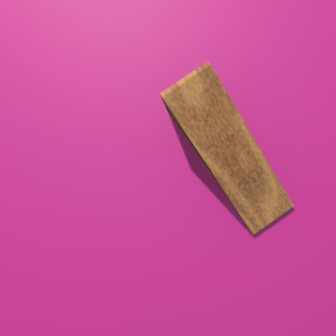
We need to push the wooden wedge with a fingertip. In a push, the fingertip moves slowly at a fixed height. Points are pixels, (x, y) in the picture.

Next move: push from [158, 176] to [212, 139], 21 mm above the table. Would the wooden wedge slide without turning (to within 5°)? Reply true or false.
true
